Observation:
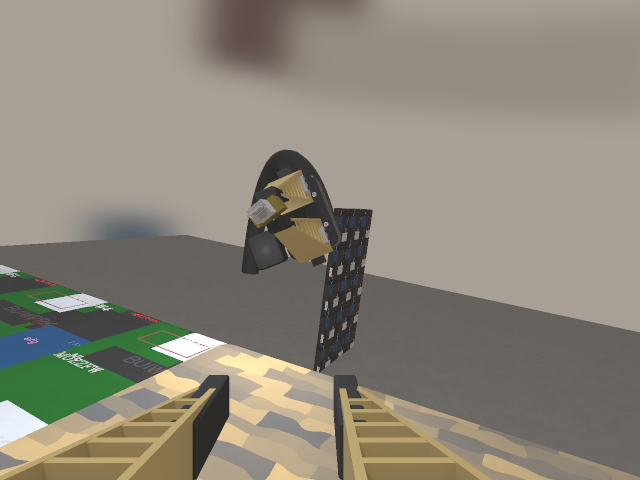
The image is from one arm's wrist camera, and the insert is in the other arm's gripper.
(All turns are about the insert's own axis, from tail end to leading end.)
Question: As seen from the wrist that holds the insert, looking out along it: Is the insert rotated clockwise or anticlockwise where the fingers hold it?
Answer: clockwise
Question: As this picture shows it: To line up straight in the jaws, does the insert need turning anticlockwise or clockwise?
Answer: clockwise
